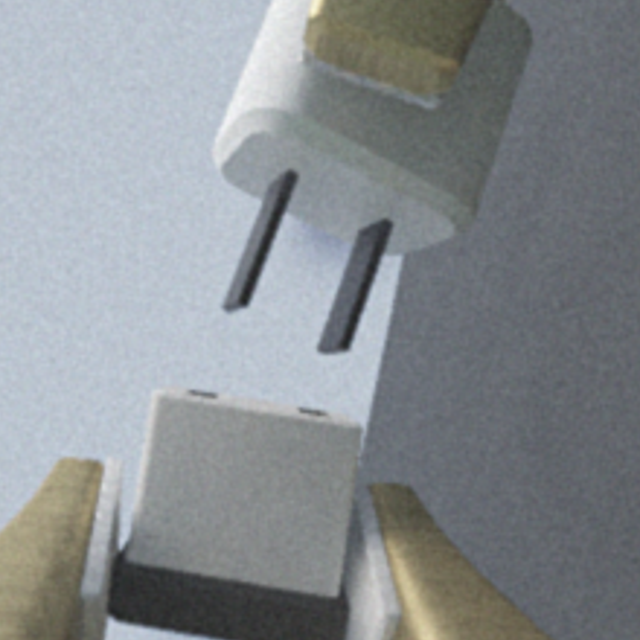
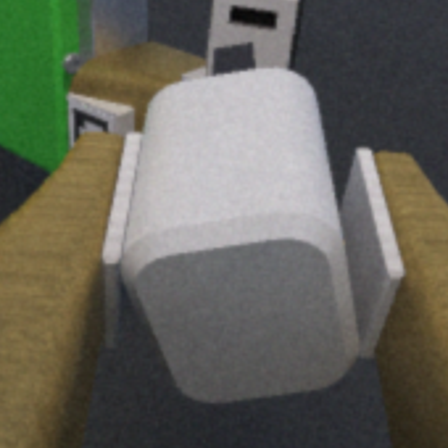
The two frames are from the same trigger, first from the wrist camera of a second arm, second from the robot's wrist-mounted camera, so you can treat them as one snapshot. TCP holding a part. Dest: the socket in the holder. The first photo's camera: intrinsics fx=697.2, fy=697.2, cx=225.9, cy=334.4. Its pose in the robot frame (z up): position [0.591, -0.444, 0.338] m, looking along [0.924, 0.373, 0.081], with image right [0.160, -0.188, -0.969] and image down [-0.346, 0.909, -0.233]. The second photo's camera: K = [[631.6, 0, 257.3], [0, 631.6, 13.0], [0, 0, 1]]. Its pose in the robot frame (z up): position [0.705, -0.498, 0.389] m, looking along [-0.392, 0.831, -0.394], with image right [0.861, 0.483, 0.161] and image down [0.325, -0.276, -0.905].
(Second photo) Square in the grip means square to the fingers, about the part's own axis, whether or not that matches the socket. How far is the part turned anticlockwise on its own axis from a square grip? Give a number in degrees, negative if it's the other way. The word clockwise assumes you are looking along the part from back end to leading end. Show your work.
Across its leading end, its midline runs from [222, 82] to [260, 76]
Square in the fingers, that would run from [222, 78] to [260, 81]
So it's rolled about 17° anticlockwise
So: 17
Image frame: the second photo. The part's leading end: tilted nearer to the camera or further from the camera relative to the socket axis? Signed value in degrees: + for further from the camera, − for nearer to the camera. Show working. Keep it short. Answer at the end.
Leading end at [241, 79]
30 mm back along its center line: [245, 225]
If it were straight, that would be at [211, 182]
The difference has a component of 36.4 px further from the camera
At about 7.02 px/mm, that's 36.4 / 7.02 = 5.2 mm
Its back end leans asin(5.2 / 30) = 10° that way, so its leading end points nearer to the camera
So: -10
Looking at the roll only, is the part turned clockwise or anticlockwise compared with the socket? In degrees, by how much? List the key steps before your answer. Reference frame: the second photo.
Across its leading end, its midline runs from [222, 82] to [260, 76]
Matched to the socket, that would run from [222, 78] to [260, 81]
So it's rolled about 17° anticlockwise
So: anticlockwise, 17°
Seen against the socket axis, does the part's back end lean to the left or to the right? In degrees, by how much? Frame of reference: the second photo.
right, 11°
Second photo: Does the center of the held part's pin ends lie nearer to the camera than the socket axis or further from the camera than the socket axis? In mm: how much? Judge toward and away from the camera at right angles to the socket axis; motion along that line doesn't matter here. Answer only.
further, 1.6 mm
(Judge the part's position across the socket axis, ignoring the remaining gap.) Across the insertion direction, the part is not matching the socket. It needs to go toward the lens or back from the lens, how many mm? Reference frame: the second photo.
Toward the lens, 1.6 mm.
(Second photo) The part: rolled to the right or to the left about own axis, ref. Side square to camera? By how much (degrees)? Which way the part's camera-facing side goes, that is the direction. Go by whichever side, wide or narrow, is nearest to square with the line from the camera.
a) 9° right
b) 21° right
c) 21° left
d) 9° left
d
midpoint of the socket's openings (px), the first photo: [257, 402]
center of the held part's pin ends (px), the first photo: [283, 332]
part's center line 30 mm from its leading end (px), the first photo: [367, 104]
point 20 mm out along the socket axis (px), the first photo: [285, 229]
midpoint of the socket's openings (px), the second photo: [248, 51]
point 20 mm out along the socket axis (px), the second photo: [233, 102]
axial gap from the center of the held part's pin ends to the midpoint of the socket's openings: 8.4 mm
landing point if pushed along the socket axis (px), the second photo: [247, 60]
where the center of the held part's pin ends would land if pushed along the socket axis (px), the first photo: [271, 405]
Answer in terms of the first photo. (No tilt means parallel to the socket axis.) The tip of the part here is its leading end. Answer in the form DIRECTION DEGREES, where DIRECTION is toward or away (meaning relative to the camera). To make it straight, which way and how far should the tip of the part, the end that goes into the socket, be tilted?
away 10
